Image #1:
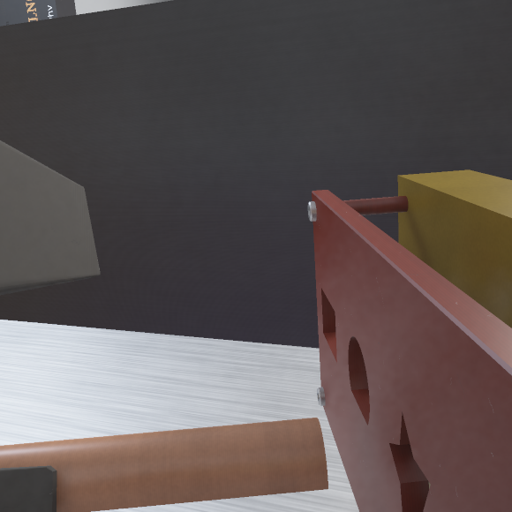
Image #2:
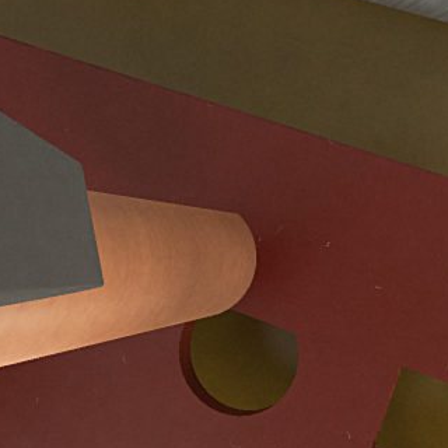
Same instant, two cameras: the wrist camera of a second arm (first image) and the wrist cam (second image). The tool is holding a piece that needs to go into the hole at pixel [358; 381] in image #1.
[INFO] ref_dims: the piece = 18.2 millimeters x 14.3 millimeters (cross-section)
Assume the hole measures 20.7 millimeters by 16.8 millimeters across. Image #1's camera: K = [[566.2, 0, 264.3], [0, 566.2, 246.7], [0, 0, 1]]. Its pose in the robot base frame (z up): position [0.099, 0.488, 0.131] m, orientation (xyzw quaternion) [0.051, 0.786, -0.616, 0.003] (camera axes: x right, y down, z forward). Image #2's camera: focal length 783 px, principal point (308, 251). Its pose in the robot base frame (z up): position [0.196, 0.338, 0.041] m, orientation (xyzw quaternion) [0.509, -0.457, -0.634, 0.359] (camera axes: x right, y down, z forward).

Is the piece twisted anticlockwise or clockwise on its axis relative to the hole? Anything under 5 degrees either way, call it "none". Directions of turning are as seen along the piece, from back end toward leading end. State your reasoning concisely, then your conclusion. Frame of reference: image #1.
Across its leading end, its midline runs from (317, 426) to (325, 494)
Matched to the hole, that would run from (320, 431) to (322, 487)
So it's rolled about 31° anticlockwise
So: anticlockwise
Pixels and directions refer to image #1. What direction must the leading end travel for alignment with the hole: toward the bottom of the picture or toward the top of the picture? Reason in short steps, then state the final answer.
Leading end at (321, 459), hole at (358, 381)
Gap along the axis ≈ 10.5 mm
Pushed straight in, it lands at (368, 454)
Its miss has a component of 74.0 px toward the bottom of the picture
Scale that way ≈ 4.64 px/mm
Offset = 74.0 / 4.64 = 15.9 mm
So: up
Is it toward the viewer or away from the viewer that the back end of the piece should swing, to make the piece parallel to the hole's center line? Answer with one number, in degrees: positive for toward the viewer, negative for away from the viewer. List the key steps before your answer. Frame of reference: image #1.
Leading end at (321, 459)
50 mm back along its center line: (93, 481)
If it were straight, that would be at (92, 484)
The difference has a component of 0.5 px away from the viewer
At about 1.26 px/mm, that's 0.5 / 1.26 = 0.4 mm
Its back end leans asin(0.4 / 50) = 0° that way
So: 0
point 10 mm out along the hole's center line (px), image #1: (315, 385)
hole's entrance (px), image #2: (237, 353)
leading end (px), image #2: (199, 257)
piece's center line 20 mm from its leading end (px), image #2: (144, 258)
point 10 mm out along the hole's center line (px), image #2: (217, 360)
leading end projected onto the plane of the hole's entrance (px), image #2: (221, 257)
